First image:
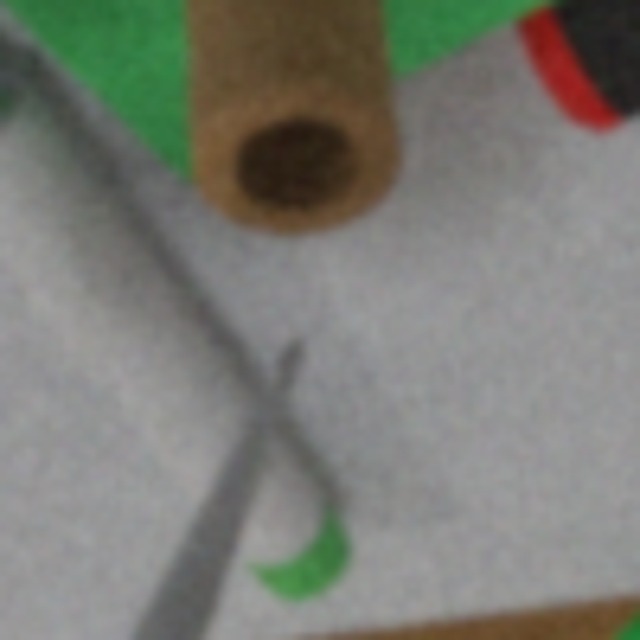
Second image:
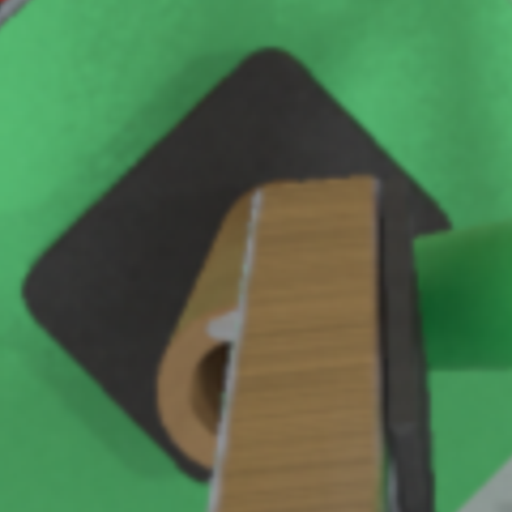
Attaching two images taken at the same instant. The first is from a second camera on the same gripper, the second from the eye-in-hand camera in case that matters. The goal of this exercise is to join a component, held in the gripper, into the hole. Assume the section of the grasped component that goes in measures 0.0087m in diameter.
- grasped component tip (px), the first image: (298, 341)
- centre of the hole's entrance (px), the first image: (297, 166)
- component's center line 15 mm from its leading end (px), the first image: (231, 497)
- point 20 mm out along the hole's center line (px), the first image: (311, 354)
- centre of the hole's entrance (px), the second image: (241, 390)
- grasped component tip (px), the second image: (216, 328)
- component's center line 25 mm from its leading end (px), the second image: (292, 319)
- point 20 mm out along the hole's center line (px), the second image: (218, 465)
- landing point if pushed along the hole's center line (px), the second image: (228, 296)
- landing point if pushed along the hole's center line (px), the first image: (292, 248)
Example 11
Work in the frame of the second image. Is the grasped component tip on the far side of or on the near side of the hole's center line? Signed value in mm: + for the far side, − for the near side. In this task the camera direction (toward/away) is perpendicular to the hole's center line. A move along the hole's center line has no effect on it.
-8.9
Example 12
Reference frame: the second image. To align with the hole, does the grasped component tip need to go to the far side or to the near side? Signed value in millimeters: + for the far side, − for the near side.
8.9
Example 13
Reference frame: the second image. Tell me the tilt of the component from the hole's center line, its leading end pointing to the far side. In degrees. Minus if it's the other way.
25
